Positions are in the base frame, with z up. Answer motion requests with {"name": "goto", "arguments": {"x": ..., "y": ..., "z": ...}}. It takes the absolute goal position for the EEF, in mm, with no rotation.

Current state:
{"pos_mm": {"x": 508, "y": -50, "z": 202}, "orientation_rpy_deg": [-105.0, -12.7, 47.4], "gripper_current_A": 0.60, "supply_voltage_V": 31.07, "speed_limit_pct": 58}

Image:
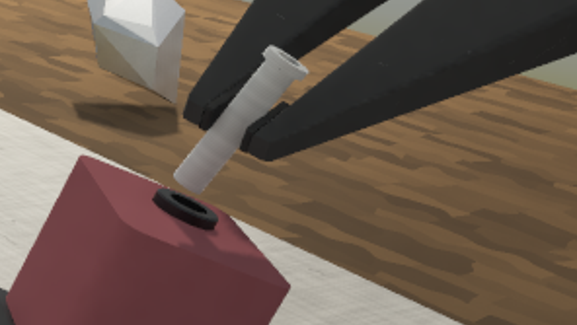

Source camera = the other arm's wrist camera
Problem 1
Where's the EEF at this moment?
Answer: {"x": 508, "y": -50, "z": 202}
